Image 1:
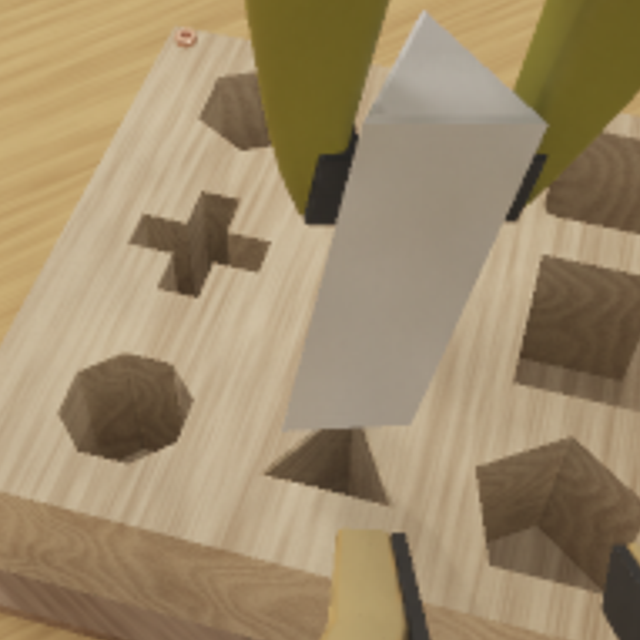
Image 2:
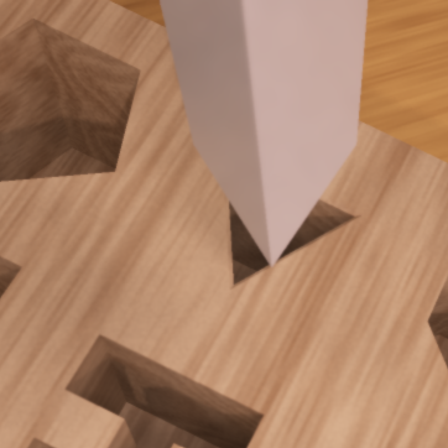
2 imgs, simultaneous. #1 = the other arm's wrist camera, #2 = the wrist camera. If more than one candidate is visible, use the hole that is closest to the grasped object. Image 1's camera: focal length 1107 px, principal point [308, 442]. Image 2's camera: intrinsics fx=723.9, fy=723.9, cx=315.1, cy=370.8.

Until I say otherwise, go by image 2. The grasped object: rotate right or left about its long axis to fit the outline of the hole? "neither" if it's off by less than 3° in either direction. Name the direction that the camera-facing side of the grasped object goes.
Left
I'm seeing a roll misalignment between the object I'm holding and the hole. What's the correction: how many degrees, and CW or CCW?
25° CW
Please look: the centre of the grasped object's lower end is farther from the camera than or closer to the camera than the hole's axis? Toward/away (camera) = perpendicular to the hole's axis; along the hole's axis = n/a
Closer
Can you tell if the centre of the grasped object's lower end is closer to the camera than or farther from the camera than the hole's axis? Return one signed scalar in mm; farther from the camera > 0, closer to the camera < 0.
-4.7
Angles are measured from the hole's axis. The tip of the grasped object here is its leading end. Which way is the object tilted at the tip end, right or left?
Right
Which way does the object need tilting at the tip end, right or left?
Left
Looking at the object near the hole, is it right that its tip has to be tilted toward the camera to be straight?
No
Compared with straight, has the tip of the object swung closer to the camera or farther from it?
closer
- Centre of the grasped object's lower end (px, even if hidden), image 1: [339, 397]
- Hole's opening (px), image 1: [336, 458]
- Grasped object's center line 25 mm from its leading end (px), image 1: [363, 328]
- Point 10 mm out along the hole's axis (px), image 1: [337, 433]
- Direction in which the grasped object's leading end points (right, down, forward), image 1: [-0.16, 0.50, 0.85]
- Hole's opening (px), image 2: [272, 215]
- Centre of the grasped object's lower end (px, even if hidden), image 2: [274, 186]
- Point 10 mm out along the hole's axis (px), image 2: [277, 186]
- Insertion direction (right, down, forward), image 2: [-0.13, 0.32, 0.94]
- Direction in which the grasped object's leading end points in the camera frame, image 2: [0.00, 0.38, 0.93]
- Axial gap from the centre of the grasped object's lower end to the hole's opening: 17.0 mm
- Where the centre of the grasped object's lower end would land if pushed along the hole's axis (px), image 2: [267, 235]
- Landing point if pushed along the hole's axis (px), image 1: [337, 440]
